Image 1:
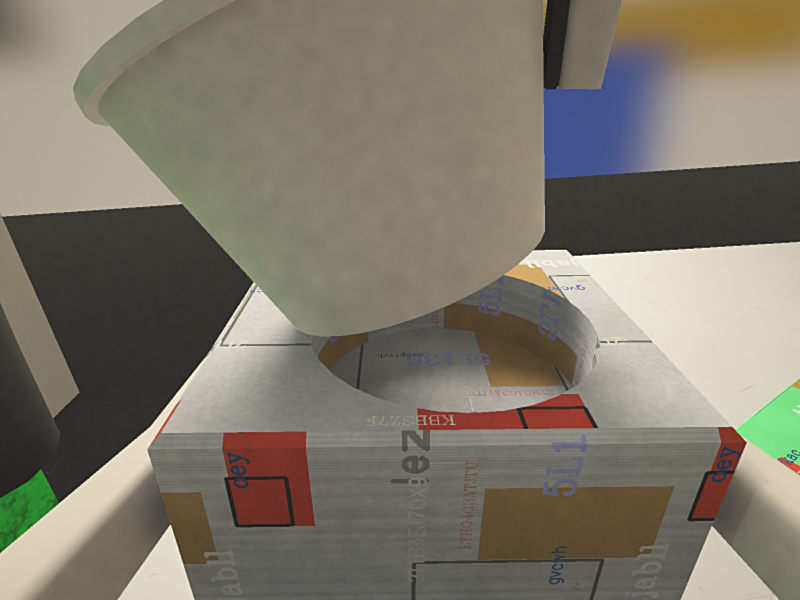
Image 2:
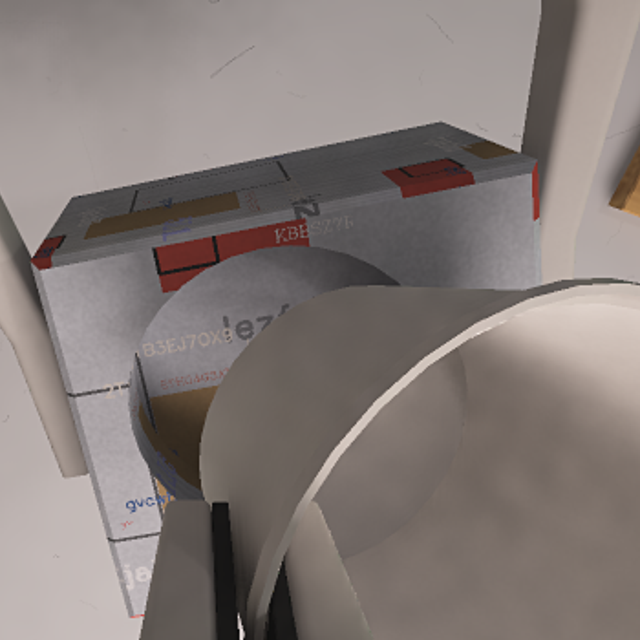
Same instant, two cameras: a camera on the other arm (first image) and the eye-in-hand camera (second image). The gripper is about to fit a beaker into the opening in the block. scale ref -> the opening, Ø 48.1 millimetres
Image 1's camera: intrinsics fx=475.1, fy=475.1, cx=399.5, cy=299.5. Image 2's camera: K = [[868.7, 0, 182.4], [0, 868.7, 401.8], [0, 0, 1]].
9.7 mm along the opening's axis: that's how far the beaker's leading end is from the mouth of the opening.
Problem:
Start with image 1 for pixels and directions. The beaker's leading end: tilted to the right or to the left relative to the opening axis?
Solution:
right
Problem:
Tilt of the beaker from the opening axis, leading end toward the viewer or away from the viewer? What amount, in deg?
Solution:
toward, 3°
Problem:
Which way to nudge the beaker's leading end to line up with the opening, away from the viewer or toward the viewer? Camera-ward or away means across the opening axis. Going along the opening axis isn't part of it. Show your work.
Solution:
Image 1: leading end at (412, 264), opening at (450, 321)
Image 2: leading end at (341, 435), opening at (286, 401)
Let g be the gap along the axis, d the offset away from image 1's camera, and s the offset to the right in image 1
s ≈ -6.7 mm
In image 1 it looks 9.2 mm out along the axis: 0.88 g + 0.48 d + 0.02 s = 9.2
In image 2 it looks 6.5 mm out along the axis: 0.41 g + 0.9 d - 0.15 s = 6.5
Solving: g = 9.7 mm, d = 1.7 mm
Answer: toward
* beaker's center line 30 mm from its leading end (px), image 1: (339, 80)
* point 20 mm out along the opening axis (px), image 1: (456, 206)
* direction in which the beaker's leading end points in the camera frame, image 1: [0.37, 0.86, 0.35]
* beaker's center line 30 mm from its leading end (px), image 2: (479, 543)
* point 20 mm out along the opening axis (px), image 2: (302, 462)
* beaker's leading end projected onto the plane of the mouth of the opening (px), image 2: (330, 407)
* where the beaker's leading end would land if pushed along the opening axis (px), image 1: (412, 315)
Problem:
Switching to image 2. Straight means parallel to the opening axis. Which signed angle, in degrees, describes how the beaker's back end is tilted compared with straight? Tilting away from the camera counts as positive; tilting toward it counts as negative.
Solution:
+7°
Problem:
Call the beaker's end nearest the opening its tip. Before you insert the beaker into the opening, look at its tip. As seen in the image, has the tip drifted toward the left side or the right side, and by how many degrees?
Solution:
The left side, 20 degrees
